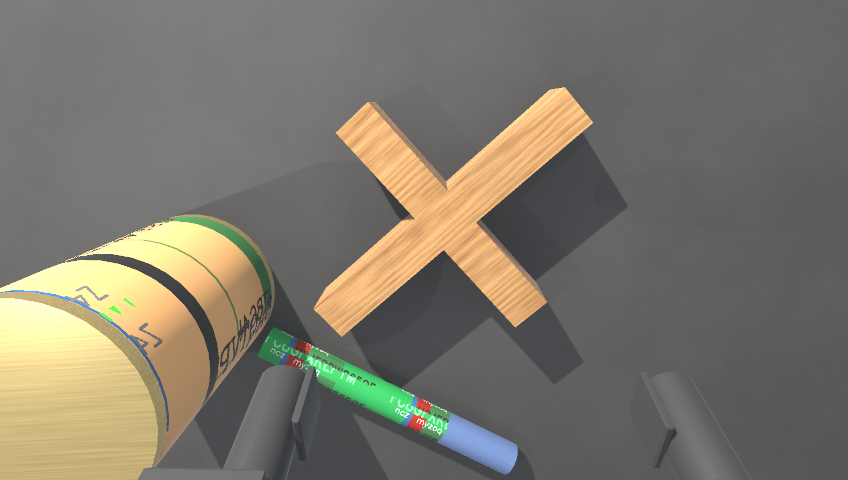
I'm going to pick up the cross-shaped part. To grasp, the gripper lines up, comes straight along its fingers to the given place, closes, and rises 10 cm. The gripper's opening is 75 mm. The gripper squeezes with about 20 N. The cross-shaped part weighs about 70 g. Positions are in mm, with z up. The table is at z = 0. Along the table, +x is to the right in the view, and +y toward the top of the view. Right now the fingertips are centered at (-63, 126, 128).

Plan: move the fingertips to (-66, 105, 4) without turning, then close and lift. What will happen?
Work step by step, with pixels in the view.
Open fingertips: (370, 288) and (524, 290)
Their height above the table: 4 mm
Way in: a finger hits the cross-shaped part at (348, 330).
Answer: A finger hits the cross-shaped part on the way in.

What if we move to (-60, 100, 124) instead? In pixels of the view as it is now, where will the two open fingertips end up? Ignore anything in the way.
(339, 468) and (628, 475)
